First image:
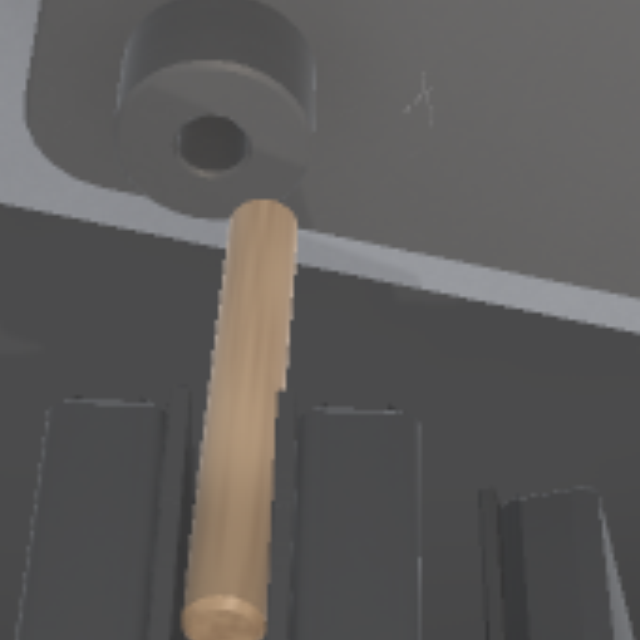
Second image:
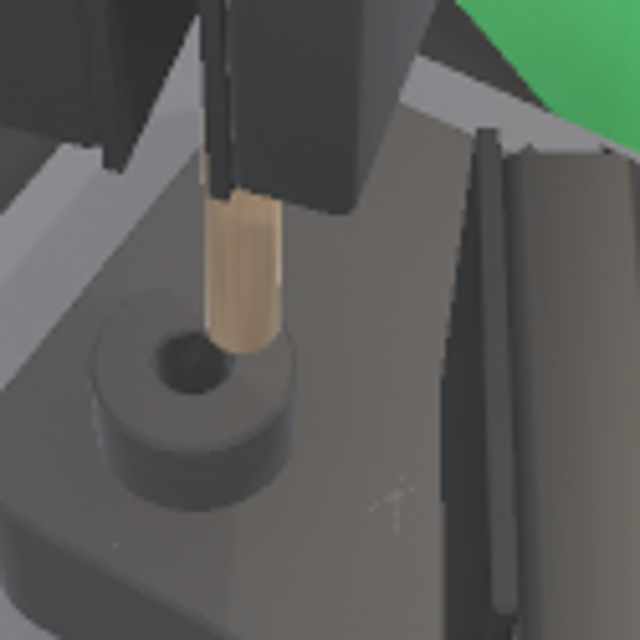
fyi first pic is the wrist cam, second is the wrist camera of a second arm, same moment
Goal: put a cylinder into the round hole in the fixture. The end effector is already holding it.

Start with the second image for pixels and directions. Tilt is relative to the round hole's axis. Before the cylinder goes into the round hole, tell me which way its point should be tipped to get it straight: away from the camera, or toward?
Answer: Away
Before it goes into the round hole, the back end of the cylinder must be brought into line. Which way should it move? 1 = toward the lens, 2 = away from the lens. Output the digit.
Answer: 1
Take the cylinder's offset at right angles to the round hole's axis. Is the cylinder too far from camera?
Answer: No
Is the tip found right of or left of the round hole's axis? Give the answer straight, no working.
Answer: Right
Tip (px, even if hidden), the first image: [264, 223]
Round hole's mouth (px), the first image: [212, 146]
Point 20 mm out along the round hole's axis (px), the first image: [192, 351]
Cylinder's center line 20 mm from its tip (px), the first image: [243, 420]
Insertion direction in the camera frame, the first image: [0.05, -0.78, 0.62]
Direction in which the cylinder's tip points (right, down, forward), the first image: [0.07, -0.72, 0.69]
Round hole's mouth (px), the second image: [193, 360]
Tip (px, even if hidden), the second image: [242, 330]
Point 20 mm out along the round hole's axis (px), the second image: [182, 173]
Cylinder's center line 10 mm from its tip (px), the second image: [242, 223]
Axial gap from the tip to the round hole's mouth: 7 mm
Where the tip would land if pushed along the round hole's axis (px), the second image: [243, 387]
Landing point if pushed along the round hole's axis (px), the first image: [268, 159]
